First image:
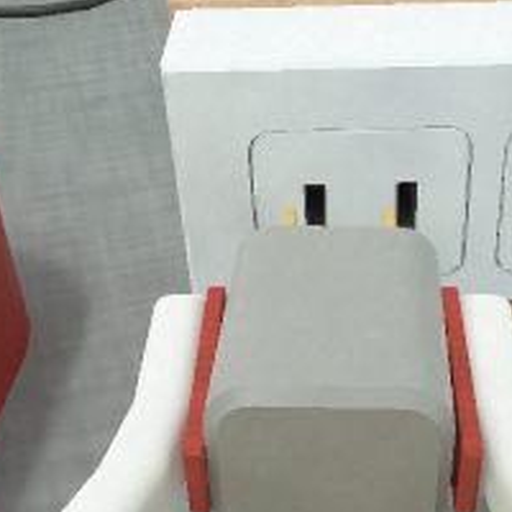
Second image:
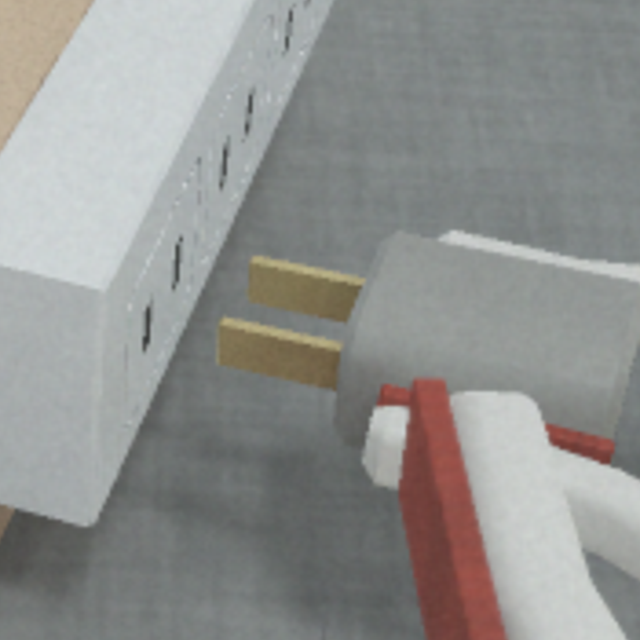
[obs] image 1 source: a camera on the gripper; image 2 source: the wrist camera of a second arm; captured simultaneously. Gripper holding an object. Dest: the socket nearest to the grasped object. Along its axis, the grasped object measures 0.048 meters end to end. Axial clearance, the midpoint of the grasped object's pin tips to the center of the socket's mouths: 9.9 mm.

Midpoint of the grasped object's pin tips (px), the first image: (339, 227)
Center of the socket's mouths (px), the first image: (360, 207)
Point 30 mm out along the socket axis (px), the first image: (365, 341)
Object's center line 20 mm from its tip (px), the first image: (336, 313)
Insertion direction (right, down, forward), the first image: [0.00, -0.64, 0.77]
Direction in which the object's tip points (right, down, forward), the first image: [0.03, -0.60, 0.80]
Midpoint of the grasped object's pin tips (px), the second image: (234, 308)
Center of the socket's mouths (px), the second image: (162, 294)
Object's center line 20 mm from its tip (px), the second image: (393, 343)
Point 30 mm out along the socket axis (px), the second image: (395, 351)
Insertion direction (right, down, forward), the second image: [-0.95, -0.25, 0.19]
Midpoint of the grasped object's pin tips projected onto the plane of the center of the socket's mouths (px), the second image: (157, 290)
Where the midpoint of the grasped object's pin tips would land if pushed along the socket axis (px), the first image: (339, 188)
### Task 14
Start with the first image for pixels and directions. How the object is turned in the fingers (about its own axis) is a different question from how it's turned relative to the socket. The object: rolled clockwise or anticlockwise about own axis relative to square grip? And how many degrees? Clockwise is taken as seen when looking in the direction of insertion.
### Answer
0 deg
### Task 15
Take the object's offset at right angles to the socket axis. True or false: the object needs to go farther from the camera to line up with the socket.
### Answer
True
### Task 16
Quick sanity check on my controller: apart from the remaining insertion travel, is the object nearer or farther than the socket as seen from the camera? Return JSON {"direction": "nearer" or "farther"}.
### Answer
{"direction": "nearer"}
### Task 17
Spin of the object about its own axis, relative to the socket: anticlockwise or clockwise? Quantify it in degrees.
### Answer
1 deg clockwise
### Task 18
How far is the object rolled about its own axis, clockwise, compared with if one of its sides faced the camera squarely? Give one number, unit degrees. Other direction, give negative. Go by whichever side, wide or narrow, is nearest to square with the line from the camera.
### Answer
-2
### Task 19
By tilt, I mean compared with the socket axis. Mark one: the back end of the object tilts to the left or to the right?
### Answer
left
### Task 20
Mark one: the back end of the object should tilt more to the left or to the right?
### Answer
right
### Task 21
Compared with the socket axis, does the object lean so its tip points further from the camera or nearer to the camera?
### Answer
Further
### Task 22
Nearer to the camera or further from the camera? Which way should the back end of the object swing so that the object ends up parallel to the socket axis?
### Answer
Further
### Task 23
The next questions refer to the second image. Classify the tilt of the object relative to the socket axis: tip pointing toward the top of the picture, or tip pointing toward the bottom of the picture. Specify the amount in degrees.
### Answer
1 deg down
